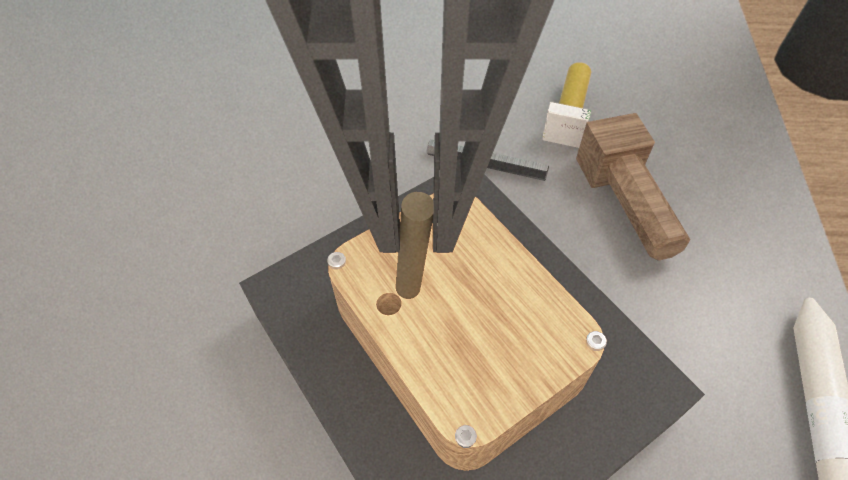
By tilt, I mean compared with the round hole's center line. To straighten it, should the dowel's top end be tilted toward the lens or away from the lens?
Away from the lens, 9 degrees.
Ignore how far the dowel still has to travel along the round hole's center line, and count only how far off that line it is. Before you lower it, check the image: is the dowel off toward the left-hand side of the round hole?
No
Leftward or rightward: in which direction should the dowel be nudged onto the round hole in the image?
Leftward
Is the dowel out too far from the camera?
No
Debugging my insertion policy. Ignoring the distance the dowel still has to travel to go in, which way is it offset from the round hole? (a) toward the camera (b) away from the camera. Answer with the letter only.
a
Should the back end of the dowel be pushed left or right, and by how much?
Left, 4°
